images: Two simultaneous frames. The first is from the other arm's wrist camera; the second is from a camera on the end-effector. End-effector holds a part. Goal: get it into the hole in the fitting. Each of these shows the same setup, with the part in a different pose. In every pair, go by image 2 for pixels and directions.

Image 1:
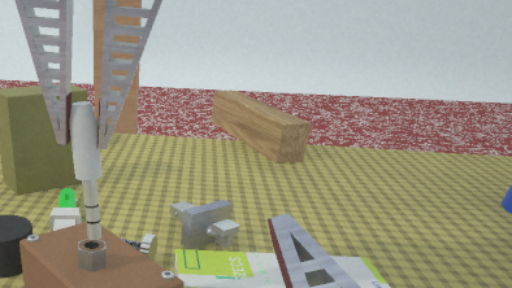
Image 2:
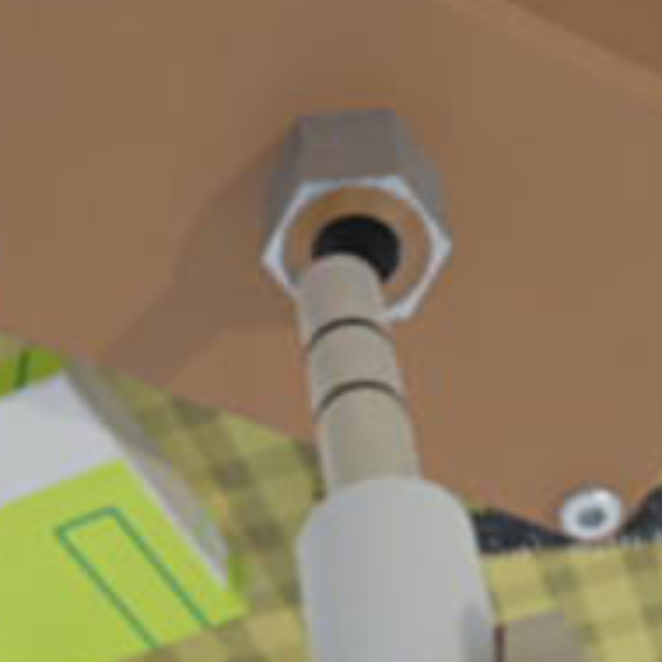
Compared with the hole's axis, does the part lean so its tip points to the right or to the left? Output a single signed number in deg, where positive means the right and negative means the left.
-4.5
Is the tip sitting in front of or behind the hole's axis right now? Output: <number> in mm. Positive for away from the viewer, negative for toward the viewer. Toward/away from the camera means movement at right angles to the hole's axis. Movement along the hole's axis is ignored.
0.5

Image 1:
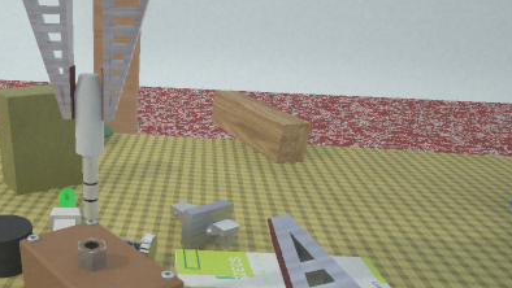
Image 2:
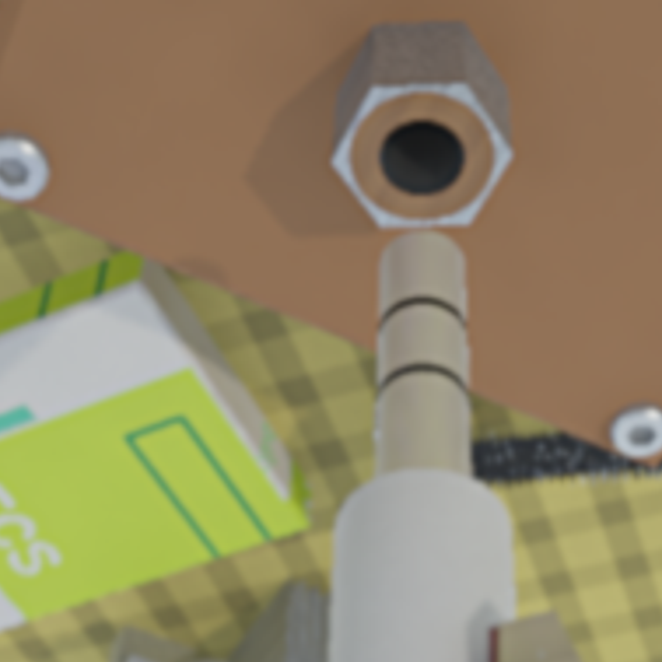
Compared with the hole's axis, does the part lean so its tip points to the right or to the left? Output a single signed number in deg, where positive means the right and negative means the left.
0.0
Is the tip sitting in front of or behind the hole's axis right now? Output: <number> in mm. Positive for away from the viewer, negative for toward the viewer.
0.0

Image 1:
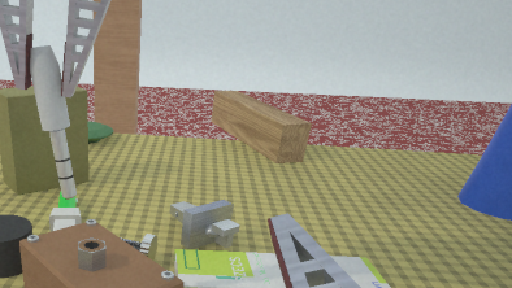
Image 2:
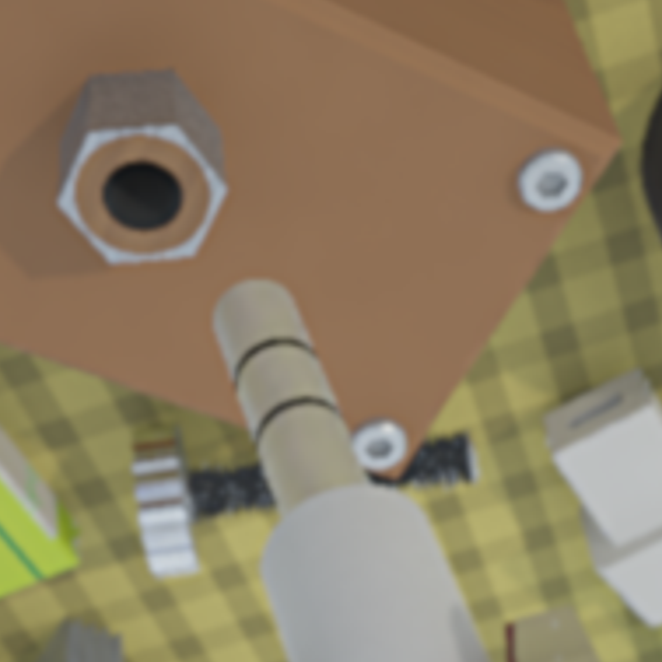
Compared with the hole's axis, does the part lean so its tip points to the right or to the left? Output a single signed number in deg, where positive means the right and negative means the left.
-8.3
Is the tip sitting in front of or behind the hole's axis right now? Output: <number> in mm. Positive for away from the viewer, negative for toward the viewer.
-4.0

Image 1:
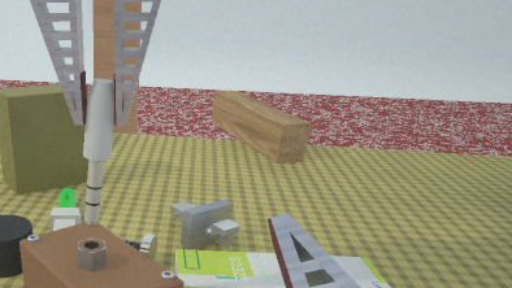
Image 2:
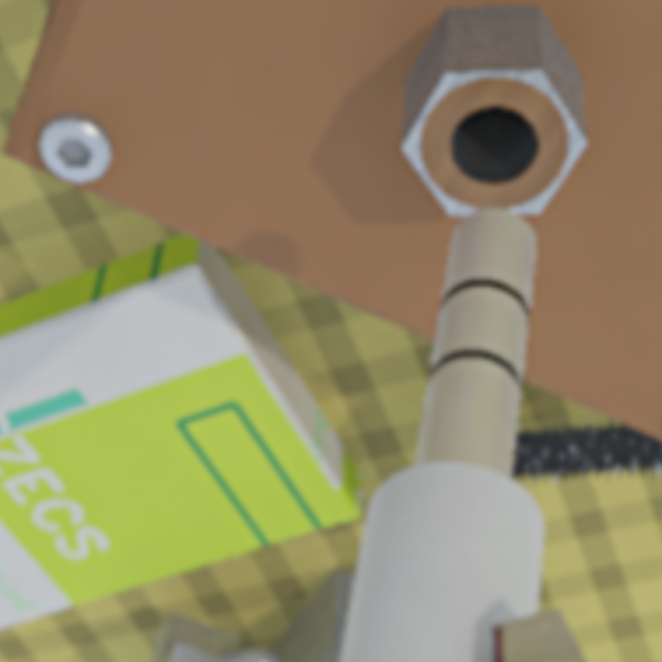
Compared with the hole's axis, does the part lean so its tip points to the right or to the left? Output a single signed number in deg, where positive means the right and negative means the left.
5.2
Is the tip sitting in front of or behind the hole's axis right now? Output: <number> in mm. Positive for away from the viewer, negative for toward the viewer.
0.0
